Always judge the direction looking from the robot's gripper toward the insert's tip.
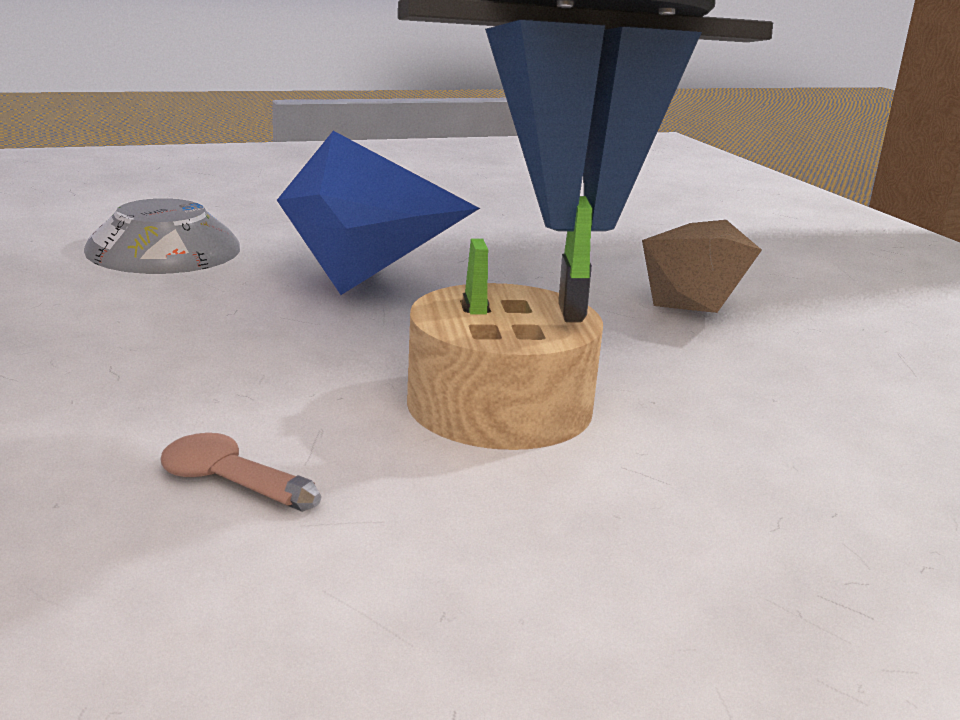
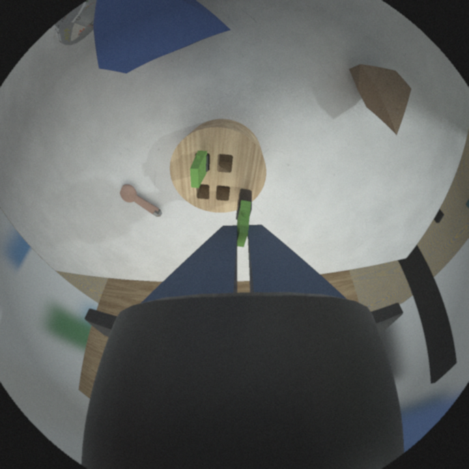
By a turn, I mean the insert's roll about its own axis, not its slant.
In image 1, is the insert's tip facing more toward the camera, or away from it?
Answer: Away
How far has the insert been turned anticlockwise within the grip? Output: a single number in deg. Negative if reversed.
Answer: -11
